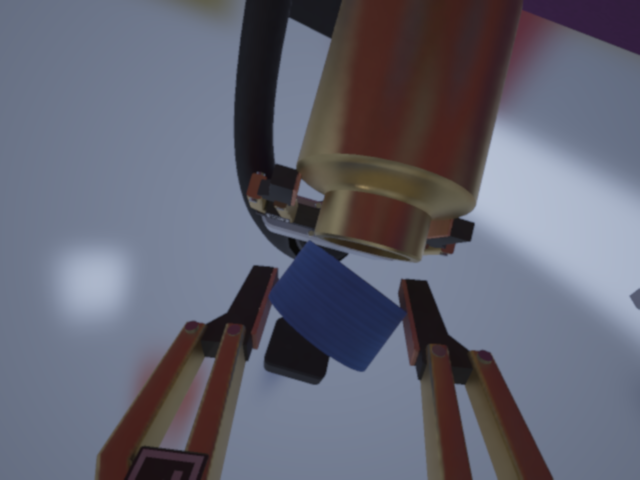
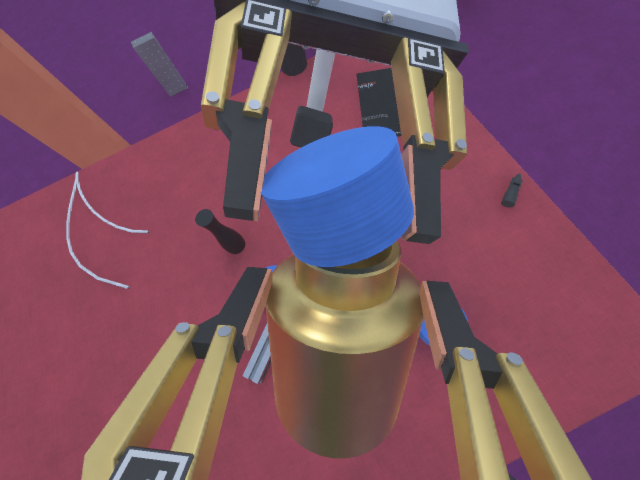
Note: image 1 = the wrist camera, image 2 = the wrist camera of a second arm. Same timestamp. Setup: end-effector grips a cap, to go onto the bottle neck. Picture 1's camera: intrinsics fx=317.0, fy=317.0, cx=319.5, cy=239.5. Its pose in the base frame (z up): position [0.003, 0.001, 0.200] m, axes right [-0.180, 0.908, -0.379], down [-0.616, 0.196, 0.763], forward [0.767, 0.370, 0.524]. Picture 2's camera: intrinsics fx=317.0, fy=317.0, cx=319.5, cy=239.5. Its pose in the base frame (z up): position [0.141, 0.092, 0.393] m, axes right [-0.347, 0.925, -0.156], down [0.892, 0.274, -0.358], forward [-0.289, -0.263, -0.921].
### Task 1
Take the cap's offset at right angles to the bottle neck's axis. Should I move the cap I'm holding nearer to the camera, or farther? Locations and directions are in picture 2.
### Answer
I should move it farther.
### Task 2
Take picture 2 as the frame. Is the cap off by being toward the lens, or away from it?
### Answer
Toward the lens, 3.4 mm.
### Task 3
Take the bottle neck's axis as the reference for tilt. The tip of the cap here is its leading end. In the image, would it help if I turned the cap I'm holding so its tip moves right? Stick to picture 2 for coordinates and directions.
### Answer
No
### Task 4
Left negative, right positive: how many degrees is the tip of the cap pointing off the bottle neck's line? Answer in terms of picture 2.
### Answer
21°
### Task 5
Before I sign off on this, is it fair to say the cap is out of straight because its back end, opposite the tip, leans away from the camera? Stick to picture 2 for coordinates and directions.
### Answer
No
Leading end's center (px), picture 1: (356, 275)
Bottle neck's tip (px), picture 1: (365, 249)
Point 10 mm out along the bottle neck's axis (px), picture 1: (359, 272)
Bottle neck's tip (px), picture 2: (347, 242)
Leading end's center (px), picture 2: (349, 223)
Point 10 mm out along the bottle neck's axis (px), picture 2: (349, 222)
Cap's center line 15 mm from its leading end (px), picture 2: (337, 191)
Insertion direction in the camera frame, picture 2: [-0.02, 0.84, 0.54]
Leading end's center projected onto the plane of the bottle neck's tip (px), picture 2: (347, 247)
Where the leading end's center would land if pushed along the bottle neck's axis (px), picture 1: (363, 249)
